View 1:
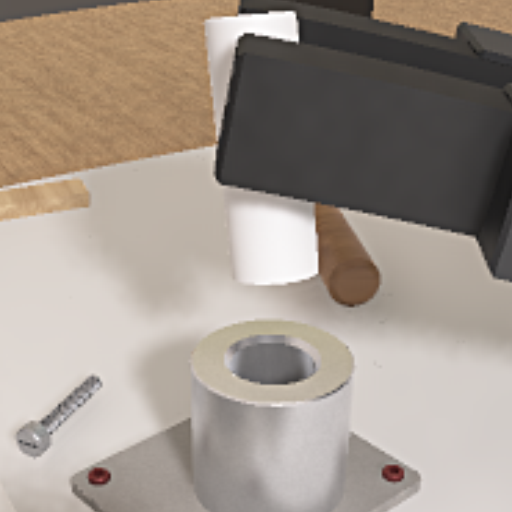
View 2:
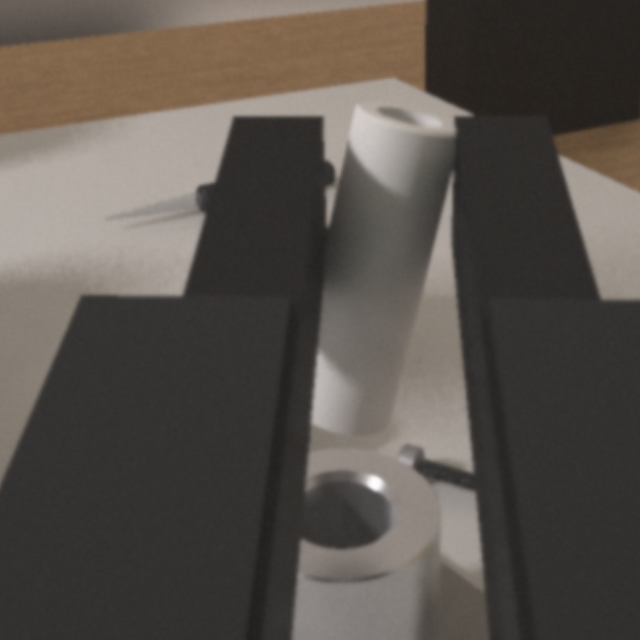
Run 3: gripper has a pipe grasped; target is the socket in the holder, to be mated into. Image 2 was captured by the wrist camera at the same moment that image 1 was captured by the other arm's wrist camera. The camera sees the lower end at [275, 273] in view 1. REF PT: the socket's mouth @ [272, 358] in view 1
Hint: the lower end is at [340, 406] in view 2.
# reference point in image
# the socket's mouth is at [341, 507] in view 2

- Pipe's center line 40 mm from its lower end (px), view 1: [254, 61]
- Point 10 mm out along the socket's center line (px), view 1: [273, 314]
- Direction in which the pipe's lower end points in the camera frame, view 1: [0.12, 0.91, 0.40]
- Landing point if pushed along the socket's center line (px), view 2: [341, 508]
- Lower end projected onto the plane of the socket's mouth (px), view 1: [273, 358]
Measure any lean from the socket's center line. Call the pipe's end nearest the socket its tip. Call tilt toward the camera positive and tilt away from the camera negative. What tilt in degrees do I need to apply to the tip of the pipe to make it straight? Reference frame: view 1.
-13°
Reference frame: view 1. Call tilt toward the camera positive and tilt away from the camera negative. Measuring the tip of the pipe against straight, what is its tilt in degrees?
+13°
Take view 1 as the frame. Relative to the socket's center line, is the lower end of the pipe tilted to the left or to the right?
Right
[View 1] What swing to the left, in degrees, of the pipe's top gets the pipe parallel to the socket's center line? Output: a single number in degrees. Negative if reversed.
-6
